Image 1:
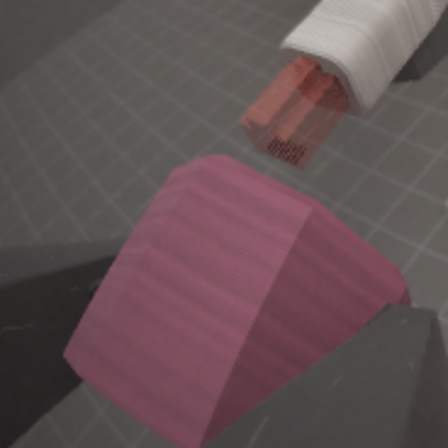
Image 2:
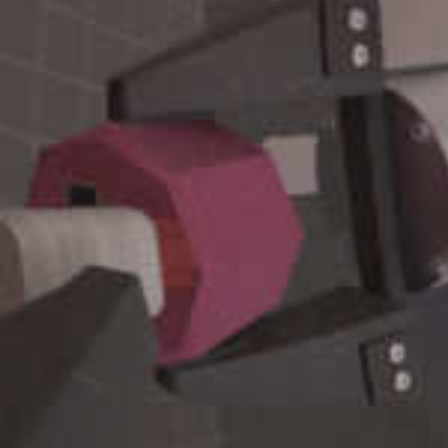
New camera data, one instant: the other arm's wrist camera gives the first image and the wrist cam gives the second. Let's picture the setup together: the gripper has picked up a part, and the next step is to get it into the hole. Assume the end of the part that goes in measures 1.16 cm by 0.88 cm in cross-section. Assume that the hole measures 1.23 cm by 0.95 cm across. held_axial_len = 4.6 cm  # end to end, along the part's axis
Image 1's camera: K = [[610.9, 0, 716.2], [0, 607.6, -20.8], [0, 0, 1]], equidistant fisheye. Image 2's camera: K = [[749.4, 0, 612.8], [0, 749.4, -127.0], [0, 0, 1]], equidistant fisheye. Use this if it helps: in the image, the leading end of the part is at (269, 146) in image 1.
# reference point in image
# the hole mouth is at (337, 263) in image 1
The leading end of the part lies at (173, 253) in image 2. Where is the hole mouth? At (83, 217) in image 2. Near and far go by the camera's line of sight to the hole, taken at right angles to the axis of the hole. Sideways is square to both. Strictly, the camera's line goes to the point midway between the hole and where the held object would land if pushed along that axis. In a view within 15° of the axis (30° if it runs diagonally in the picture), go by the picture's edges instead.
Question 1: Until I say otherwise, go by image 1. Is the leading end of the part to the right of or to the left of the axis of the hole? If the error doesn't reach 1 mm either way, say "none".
left
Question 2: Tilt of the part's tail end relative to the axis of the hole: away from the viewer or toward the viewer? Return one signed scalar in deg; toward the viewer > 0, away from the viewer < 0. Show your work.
Tip at (269, 146)
30 mm back along its center line: (367, 27)
If it were straight, that would be at (355, 27)
The difference has a component of 7.8 px toward the viewer
At about 3.29 px/mm, that's 7.8 / 3.29 = 2.4 mm
Its tail end leans asin(2.4 / 30) = 5° that way, so its tip points away from the viewer
Answer: 5
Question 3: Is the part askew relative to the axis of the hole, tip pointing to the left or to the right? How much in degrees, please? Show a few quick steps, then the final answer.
Tip at (269, 146)
30 mm back along its center line: (367, 27)
If it were straight, that would be at (355, 27)
The difference has a component of 11.4 px to the right
At about 5.32 px/mm, that's 11.4 / 5.32 = 2.1 mm
Its tail end leans asin(2.1 / 30) = 4° that way, so its tip points to the left
Answer: 4° left
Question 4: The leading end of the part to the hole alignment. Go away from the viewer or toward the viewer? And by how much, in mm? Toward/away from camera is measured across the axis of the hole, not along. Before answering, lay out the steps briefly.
Image 1: tip at (269, 146), hole at (337, 263)
Image 2: tip at (173, 253), hole at (83, 217)
Let g be the gap along the axis, d the offset away from image 1's camera, and s the offset to the right in image 1
s ≈ -19.3 mm
In image 1 it looks 10.4 mm out along the axis: 0.95 g - 0.31 d - 0.03 s = 10.4
In image 2 it looks -13.6 mm out along the axis: 0.66 g + 0.66 d + 0.35 s = -13.6
Solving: g = 5.2 mm, d = -15.6 mm
Answer: 15.6 mm away
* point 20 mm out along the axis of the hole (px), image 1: (379, 178)
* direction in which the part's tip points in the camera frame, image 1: [-0.17, 0.56, -0.81]
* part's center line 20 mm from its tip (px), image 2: (105, 265)
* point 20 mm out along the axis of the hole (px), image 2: (15, 232)
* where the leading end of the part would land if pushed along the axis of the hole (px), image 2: (188, 247)
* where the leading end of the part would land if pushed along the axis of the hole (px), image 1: (253, 171)
